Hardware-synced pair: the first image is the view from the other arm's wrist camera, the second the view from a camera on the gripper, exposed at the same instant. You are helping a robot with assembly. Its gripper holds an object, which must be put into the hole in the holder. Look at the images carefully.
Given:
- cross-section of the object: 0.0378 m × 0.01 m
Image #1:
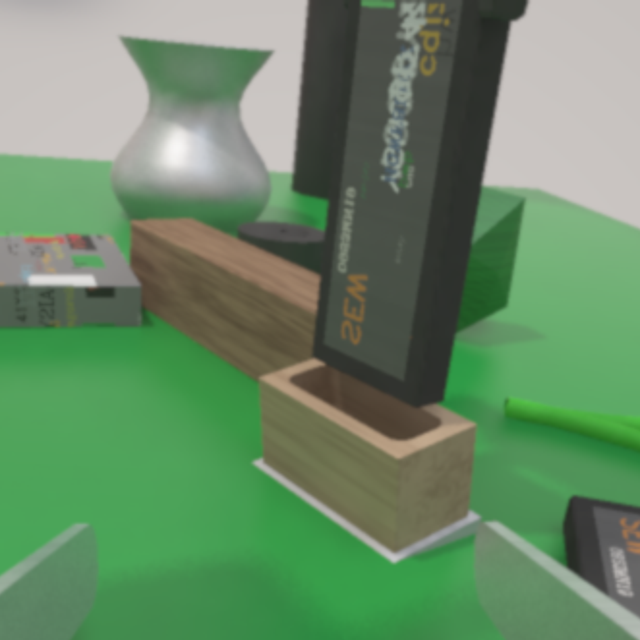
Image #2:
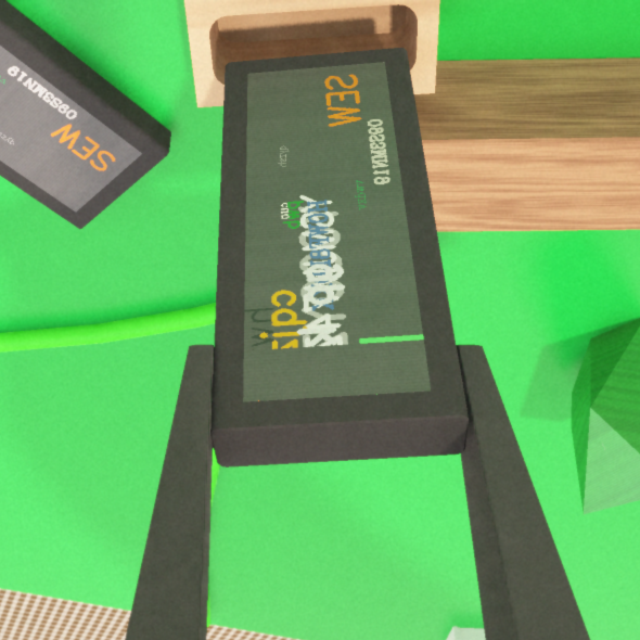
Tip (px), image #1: [374, 378]
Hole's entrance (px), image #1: [361, 399]
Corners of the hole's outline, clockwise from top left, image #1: [282, 378], [330, 361], [449, 423], [399, 444]
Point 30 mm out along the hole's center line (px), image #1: [363, 279]
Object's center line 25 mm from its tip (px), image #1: [388, 275]
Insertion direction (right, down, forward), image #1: [0.03, 0.85, 0.52]
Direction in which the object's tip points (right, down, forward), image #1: [-0.09, 0.90, 0.43]
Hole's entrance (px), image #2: [313, 47]
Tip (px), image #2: [316, 75]
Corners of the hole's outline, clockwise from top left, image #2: [207, 17], [418, 3], [415, 75], [214, 88]
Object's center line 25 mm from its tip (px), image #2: [320, 149]
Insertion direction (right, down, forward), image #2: [0.02, -0.68, 0.73]
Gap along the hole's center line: 4.2 mm
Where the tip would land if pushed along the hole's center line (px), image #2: [315, 66]
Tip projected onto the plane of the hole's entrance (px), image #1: [374, 394]
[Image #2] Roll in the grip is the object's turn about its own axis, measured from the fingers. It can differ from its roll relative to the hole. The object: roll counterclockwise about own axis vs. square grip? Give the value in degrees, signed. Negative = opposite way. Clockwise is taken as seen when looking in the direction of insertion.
+6
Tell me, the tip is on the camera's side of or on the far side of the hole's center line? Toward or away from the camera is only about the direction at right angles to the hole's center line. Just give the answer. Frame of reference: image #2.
Far side
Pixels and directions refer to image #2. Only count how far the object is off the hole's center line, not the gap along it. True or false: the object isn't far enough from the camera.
False
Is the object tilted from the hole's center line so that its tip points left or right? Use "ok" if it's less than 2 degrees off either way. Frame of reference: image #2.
ok
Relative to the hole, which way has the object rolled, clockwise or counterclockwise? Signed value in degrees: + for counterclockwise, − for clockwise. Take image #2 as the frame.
+1
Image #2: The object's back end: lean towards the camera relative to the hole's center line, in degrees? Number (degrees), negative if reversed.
-9
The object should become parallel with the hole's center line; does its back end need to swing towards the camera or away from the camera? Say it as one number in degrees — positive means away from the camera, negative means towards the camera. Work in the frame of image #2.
-9
